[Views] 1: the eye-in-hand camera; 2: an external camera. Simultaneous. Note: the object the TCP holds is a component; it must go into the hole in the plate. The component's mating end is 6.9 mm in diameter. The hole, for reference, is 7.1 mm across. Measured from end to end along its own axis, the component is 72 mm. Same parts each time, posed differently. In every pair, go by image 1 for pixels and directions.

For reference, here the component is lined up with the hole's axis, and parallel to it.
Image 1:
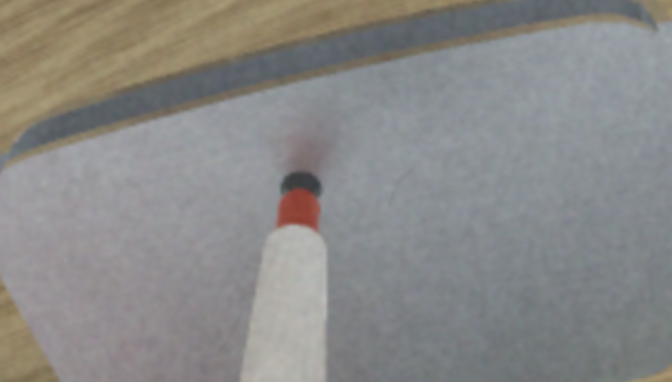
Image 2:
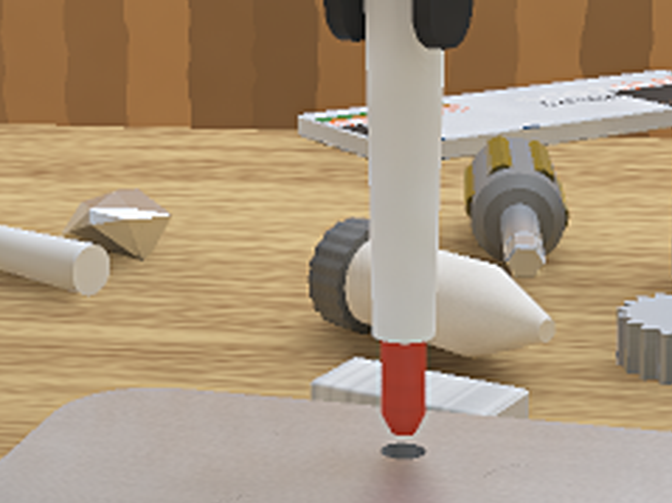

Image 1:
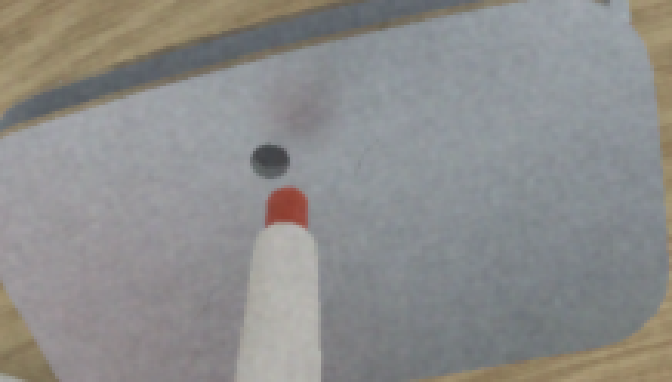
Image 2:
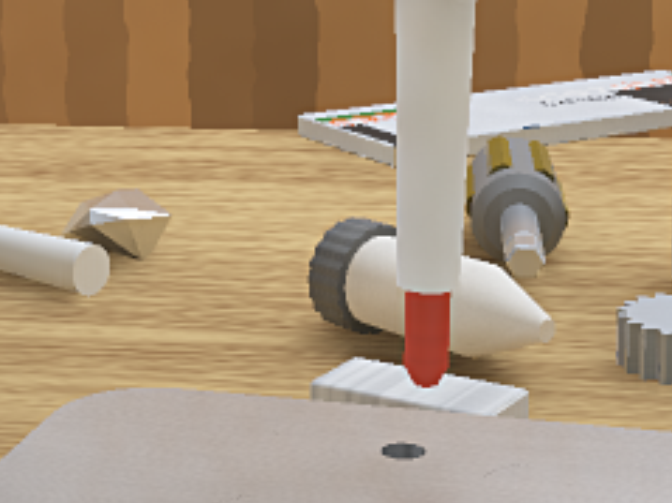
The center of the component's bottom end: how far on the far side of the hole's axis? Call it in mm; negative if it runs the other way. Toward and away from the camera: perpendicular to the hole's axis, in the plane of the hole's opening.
-0.5
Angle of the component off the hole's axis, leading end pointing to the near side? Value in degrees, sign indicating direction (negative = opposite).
+0.3
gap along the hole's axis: 12.0 mm

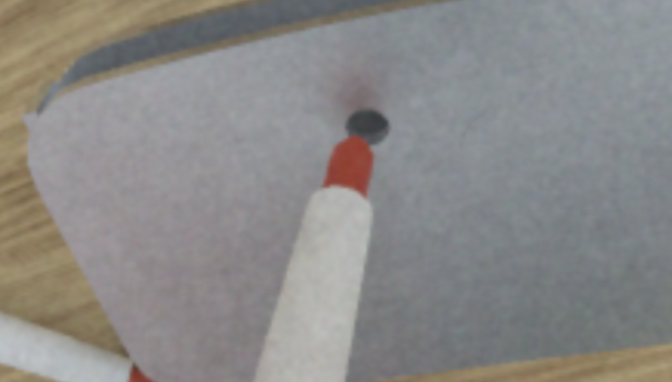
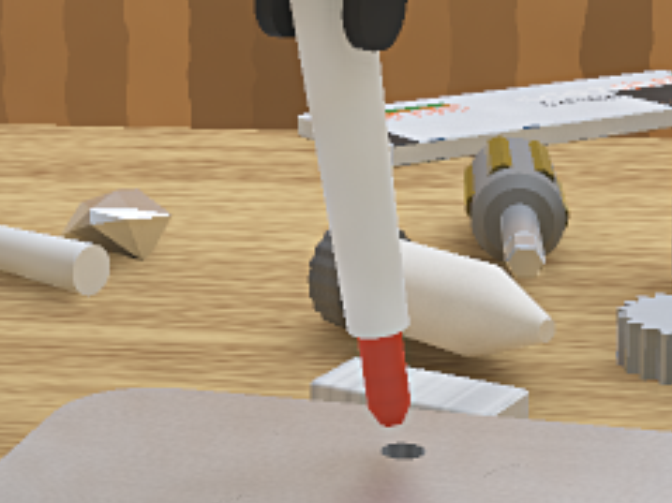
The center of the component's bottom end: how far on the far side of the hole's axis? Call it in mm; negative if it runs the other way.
+0.8
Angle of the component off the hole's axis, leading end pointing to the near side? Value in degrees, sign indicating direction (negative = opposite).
+7.1
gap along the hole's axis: 4.8 mm
